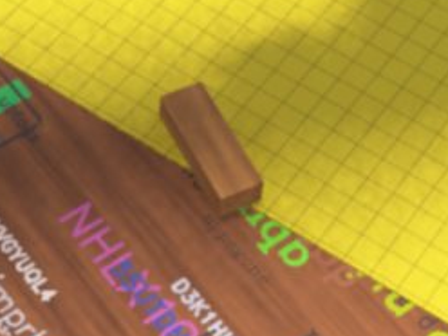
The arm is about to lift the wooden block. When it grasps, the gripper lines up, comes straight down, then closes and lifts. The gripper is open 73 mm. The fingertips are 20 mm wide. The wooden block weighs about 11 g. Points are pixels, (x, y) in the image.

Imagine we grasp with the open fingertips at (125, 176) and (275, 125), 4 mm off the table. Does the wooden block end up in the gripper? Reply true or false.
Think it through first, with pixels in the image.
Way in: clear.
The fingers overlap it by 10 mm from their tips.
Width at the pads: 20 mm
Once gripped, the pads press on it head-on.
Weight: about 11 g
Center of mass: (210, 148), 2 mm horizontally from the middle of where it's gripped
The pads can hold that.
Answer: true
